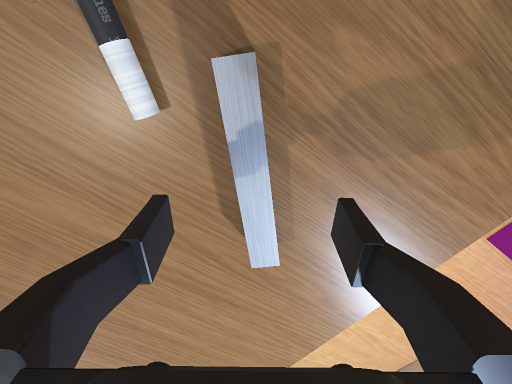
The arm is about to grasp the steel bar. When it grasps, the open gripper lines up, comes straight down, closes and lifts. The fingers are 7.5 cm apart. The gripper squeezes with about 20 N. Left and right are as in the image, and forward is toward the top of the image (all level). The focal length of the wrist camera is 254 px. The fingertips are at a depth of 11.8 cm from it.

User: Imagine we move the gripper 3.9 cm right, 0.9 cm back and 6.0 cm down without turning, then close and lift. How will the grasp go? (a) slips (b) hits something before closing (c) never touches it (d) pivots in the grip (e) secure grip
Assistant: b

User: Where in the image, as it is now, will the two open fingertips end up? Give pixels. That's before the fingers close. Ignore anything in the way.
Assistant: [256, 176] and [365, 178]

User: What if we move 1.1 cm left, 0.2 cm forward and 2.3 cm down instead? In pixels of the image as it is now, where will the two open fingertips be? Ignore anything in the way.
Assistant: [163, 188] and [303, 190]

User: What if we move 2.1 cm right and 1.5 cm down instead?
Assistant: [220, 197] and [365, 200]
